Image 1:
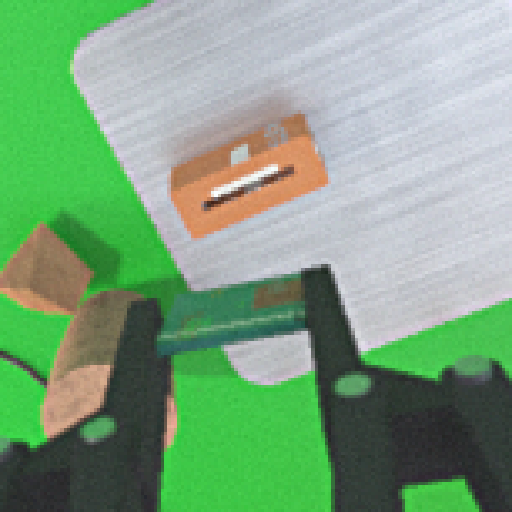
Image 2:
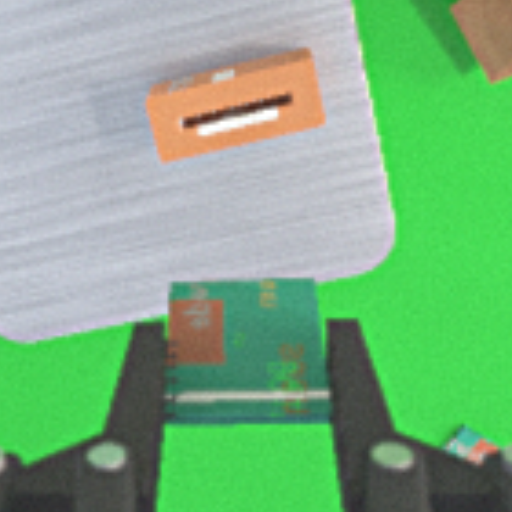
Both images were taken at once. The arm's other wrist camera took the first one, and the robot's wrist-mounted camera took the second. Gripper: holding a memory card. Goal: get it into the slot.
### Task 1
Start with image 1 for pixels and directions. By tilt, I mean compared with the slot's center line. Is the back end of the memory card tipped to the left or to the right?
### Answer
left
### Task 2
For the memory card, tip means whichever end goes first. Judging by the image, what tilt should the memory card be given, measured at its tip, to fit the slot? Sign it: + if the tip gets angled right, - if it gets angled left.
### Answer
-4°
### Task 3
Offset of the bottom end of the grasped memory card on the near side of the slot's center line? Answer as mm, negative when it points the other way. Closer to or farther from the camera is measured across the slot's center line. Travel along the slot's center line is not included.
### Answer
13.1
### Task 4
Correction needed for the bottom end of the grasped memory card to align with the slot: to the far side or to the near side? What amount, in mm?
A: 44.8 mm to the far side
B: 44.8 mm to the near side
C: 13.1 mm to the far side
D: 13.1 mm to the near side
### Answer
C
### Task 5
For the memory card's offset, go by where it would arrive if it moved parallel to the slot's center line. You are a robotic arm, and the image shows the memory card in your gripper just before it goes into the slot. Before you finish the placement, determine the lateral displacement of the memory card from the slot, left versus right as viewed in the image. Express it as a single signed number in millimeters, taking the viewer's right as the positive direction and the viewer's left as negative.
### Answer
-3.6 mm
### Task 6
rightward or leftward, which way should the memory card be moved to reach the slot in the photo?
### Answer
rightward
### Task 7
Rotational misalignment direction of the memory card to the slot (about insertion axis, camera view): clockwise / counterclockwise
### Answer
clockwise
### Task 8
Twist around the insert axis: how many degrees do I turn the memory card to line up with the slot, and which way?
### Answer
12°, counterclockwise
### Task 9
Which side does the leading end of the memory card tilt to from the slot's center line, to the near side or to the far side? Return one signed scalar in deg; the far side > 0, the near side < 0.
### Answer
17
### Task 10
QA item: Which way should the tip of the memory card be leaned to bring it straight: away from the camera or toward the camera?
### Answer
The tip should be leaned 17° toward the camera.
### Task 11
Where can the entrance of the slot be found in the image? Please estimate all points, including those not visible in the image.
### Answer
(248, 188)
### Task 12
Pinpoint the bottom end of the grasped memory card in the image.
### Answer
(241, 288)
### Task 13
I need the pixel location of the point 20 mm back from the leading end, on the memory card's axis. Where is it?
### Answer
(234, 317)
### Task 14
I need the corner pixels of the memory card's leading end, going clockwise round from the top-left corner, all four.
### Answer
(177, 294), (304, 270), (307, 281), (179, 305)
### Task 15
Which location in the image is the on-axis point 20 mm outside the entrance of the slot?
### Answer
(253, 227)
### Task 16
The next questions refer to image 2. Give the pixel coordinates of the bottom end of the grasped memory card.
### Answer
(241, 283)
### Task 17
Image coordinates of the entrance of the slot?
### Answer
(235, 112)
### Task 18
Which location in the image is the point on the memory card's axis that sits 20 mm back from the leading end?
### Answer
(245, 365)
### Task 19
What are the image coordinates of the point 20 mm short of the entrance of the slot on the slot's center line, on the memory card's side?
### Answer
(233, 135)
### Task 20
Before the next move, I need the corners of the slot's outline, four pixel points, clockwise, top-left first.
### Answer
(178, 119), (289, 93), (292, 104), (181, 130)
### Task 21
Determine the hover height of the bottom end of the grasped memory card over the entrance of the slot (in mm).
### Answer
67.5
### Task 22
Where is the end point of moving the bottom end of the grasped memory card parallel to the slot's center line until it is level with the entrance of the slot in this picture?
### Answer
(245, 172)
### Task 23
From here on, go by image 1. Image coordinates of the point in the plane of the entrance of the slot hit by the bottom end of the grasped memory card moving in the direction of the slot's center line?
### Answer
(228, 141)
